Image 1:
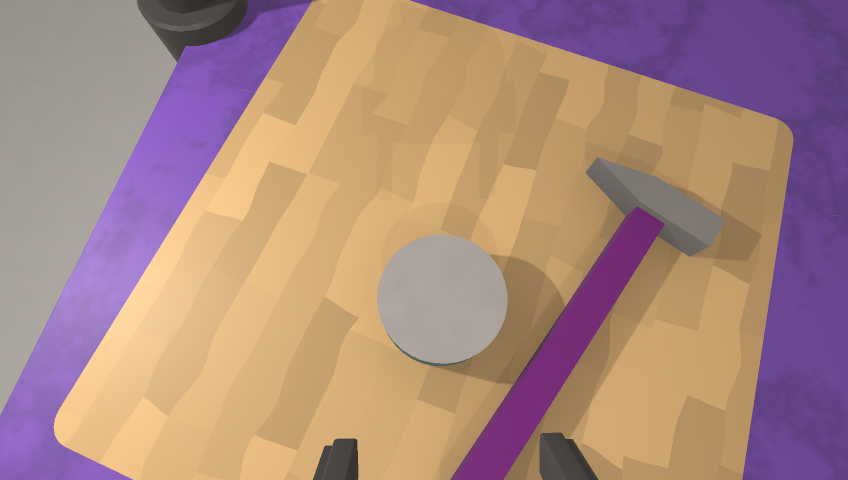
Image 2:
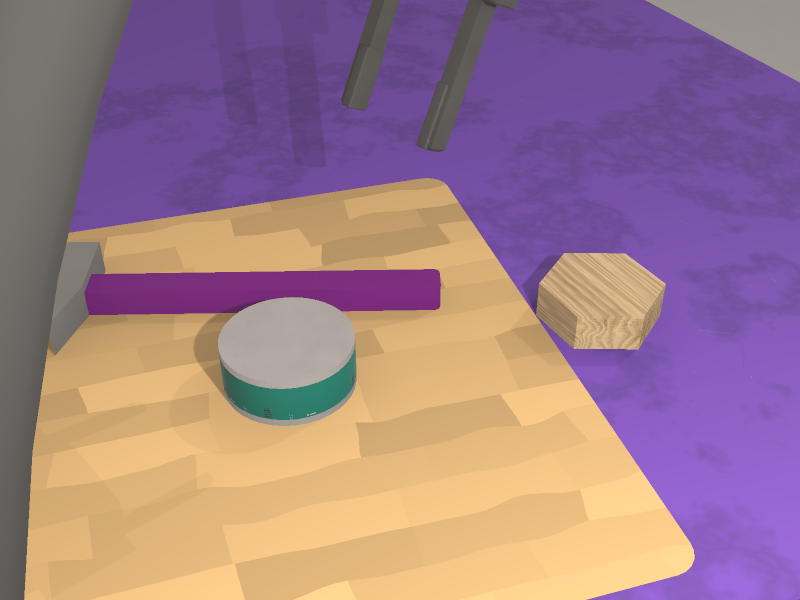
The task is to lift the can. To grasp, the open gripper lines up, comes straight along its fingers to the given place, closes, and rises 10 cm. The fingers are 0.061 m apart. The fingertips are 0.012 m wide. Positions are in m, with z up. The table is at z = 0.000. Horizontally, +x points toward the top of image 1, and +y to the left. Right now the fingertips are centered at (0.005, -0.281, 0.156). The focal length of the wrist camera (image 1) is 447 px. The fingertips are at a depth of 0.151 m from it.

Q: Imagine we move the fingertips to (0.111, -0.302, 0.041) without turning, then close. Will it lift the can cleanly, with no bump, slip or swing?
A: No
